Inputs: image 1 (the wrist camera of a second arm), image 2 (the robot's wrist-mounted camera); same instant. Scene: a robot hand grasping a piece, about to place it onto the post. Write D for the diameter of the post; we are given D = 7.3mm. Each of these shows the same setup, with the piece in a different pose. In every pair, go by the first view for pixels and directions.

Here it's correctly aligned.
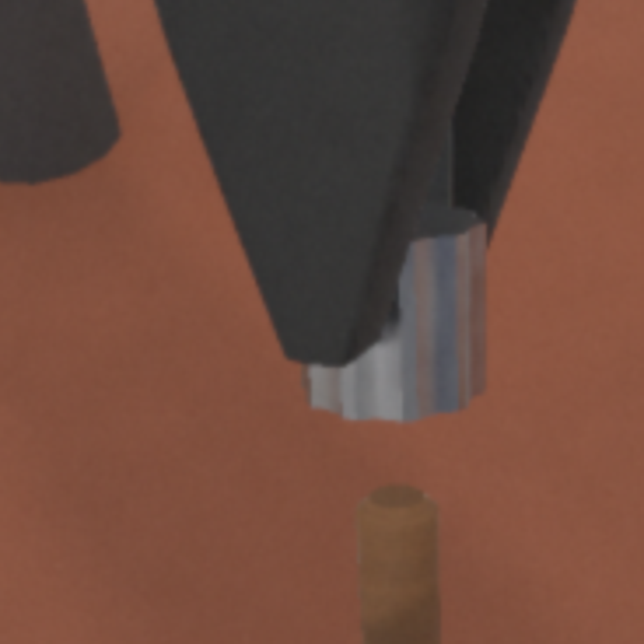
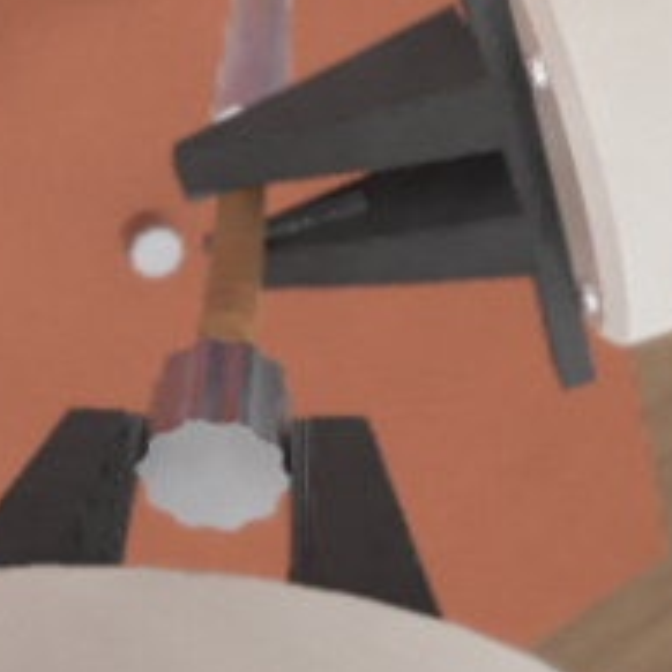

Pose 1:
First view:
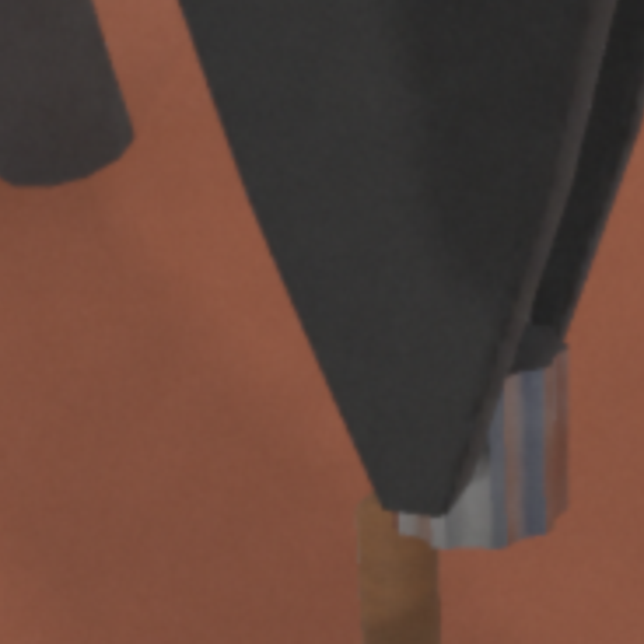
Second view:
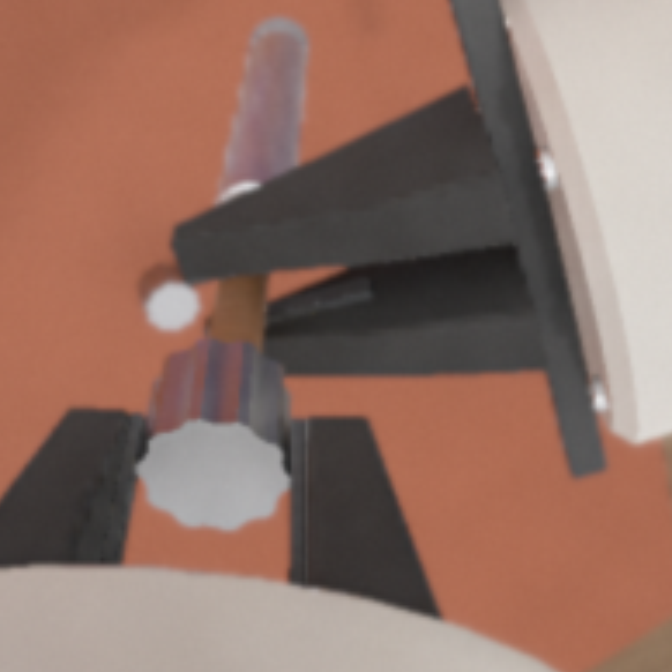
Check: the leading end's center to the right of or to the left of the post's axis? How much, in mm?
7 mm right
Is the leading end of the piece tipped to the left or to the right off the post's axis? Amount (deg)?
2 degrees right
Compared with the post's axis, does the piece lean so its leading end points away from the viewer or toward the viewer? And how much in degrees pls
1 degree away
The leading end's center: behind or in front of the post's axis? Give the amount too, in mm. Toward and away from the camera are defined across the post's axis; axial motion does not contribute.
3 mm in front
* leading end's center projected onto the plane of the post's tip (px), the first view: [477, 510]
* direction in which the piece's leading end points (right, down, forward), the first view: [0.03, 0.95, 0.31]

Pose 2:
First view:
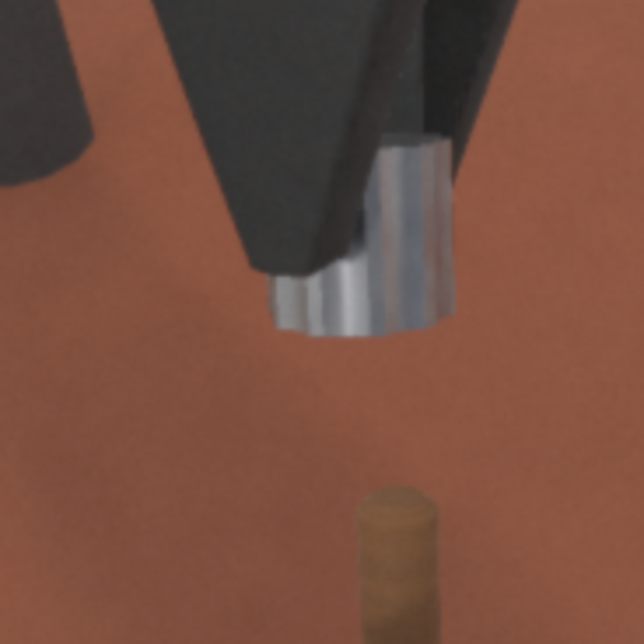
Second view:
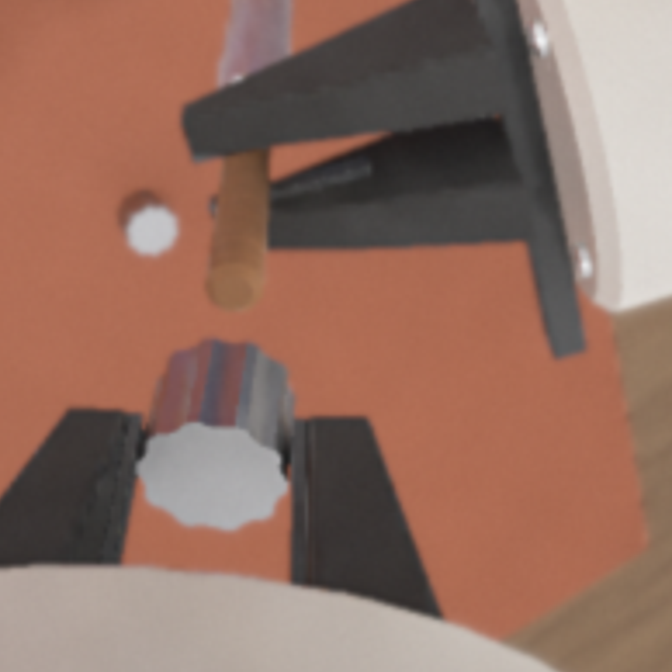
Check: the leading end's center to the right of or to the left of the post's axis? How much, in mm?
3 mm left
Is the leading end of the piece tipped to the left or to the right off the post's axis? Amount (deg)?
1 degree right
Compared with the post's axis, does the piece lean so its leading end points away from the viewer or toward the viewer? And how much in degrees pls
3 degrees toward
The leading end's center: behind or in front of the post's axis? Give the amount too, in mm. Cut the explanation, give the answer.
1 mm behind
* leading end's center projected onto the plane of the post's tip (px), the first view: [367, 492]
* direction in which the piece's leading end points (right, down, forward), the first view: [0.02, 0.97, 0.23]

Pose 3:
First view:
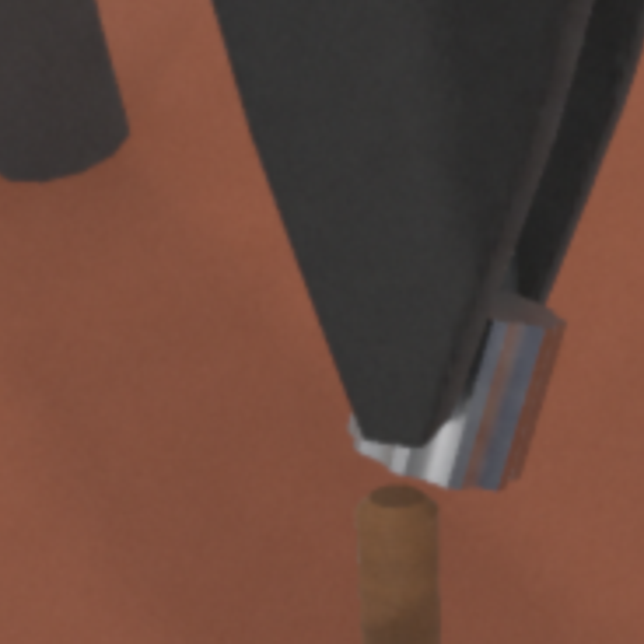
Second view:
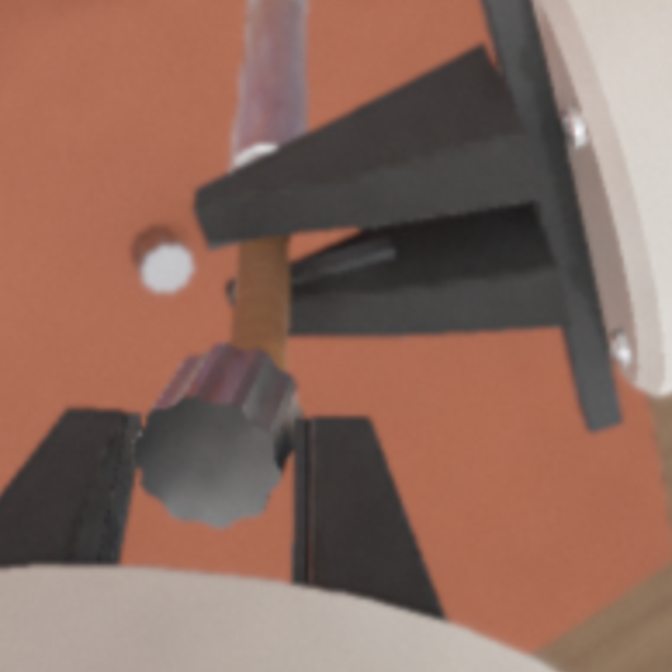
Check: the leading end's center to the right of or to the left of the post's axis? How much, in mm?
3 mm right
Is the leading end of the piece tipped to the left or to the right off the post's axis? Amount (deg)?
16 degrees left
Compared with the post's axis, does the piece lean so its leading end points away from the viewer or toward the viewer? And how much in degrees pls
4 degrees toward
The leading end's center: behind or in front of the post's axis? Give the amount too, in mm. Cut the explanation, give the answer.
1 mm behind
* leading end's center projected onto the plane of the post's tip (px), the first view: [434, 490]
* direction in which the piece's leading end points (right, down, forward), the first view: [-0.27, 0.94, 0.19]
